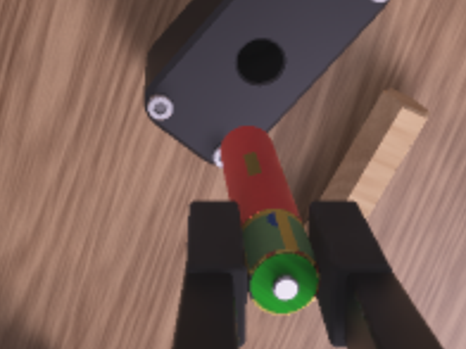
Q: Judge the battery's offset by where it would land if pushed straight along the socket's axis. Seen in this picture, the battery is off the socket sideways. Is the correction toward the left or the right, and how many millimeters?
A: Toward the right, 8.7 mm
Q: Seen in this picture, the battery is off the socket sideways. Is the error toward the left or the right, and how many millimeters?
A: Toward the left, 8.7 mm
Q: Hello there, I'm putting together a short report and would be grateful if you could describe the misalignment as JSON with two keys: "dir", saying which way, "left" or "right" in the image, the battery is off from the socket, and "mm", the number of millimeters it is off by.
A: {"dir": "left", "mm": 8.7}
